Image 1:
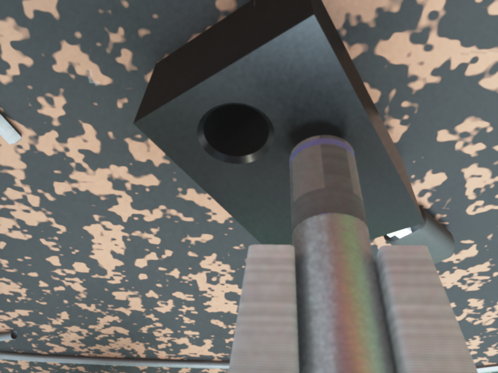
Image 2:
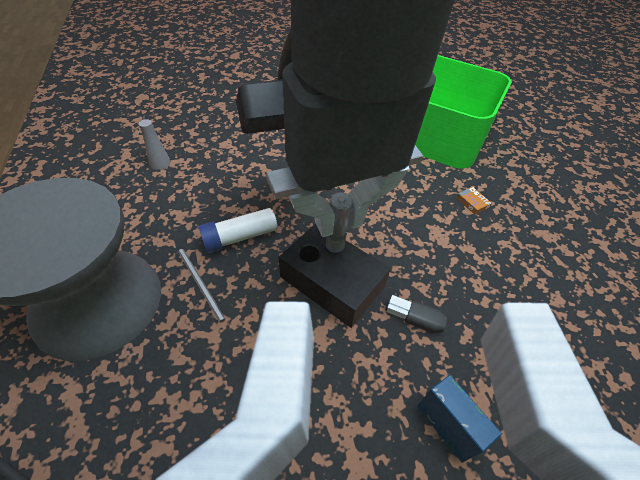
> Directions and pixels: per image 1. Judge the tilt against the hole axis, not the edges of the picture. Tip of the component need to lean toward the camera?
No
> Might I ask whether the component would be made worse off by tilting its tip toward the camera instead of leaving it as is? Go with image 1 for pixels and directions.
Yes
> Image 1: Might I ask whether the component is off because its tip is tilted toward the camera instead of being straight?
Yes
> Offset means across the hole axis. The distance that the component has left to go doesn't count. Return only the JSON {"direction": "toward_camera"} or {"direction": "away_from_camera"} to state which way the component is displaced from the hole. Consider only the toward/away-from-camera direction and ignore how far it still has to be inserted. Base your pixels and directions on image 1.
{"direction": "away_from_camera"}
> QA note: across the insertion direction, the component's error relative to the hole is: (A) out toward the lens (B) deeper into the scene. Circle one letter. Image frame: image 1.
B
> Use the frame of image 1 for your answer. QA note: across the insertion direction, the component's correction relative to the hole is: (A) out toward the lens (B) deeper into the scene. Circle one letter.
A
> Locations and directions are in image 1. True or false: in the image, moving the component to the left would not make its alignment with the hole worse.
True
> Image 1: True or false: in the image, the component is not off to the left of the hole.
True
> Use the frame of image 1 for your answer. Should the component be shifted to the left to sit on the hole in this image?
Yes
